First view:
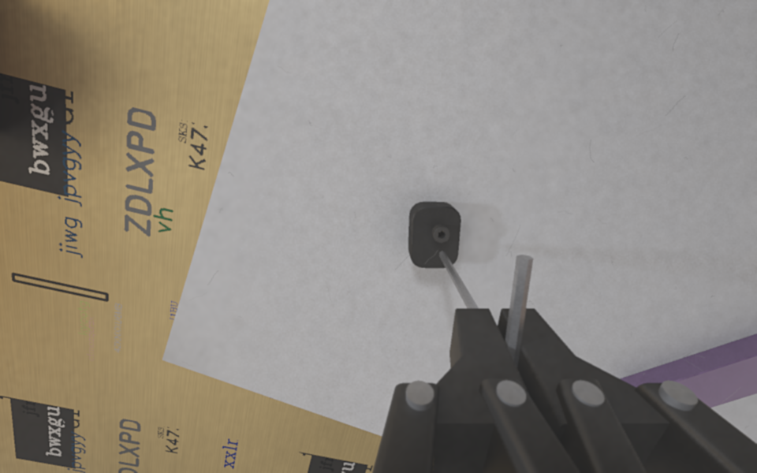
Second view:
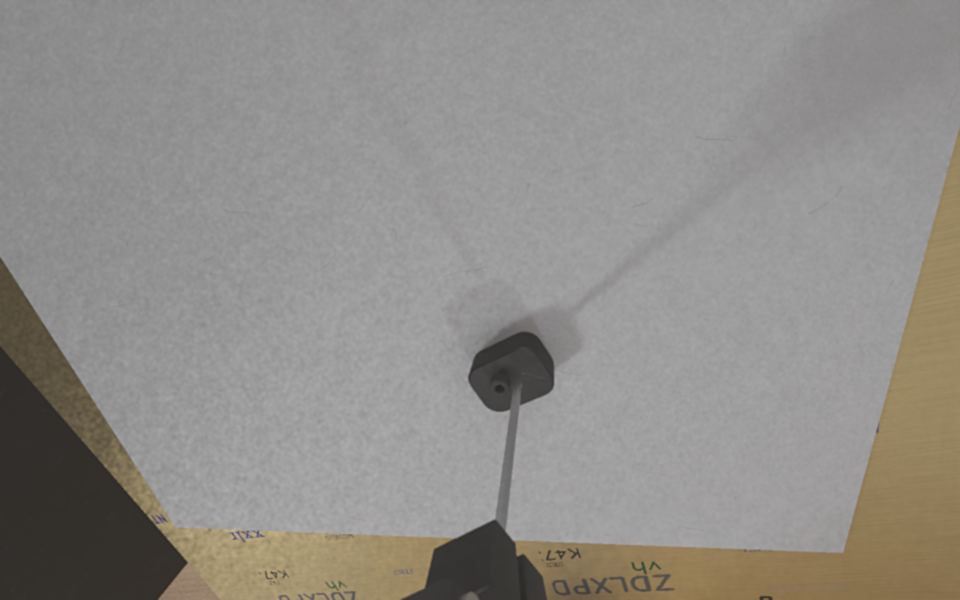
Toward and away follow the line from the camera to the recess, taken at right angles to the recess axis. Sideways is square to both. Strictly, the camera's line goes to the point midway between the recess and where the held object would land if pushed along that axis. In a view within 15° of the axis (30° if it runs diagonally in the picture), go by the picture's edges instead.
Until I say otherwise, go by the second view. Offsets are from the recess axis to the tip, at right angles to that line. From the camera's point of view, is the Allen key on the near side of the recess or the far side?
The near side.

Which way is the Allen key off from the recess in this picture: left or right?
right

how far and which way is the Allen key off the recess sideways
6.2 mm right

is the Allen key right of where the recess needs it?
yes
